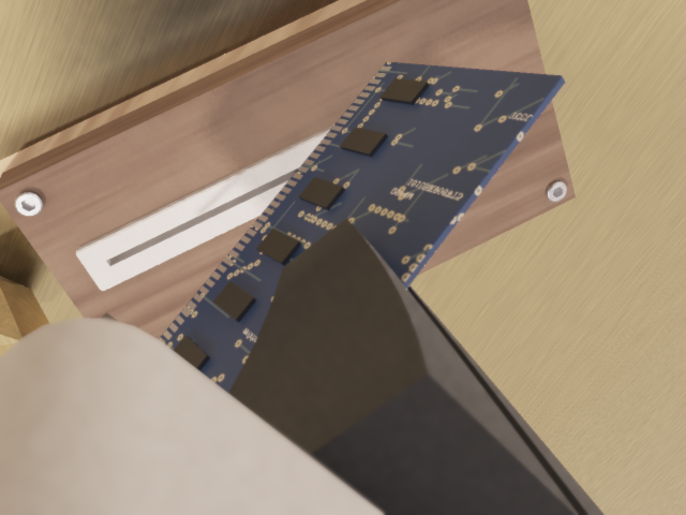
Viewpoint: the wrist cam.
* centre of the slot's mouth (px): [276, 182]
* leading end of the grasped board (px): [260, 219]
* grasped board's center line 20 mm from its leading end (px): [304, 241]
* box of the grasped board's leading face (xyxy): [125, 69, 383, 381]
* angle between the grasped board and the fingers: 28.5°
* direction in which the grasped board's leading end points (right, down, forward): [-0.52, -0.26, 0.81]
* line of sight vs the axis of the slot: 23.1°
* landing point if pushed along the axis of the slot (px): [244, 180]
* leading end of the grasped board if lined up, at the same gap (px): [296, 221]
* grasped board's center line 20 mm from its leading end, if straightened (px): [276, 259]
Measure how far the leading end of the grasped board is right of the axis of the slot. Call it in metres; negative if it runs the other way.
-0.0071
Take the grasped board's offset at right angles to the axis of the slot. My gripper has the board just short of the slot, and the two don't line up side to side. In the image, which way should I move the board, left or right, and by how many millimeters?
Right, 7.1 mm
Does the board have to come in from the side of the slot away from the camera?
No
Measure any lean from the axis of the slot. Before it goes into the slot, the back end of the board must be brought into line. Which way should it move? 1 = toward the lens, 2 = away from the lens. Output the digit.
2
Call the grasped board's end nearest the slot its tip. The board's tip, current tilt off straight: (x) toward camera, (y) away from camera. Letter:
y
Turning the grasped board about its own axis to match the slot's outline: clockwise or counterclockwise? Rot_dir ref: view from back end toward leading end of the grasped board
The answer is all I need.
clockwise
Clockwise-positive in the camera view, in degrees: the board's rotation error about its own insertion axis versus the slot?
-18.3°
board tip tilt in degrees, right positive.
-18.9
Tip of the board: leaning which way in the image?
Left
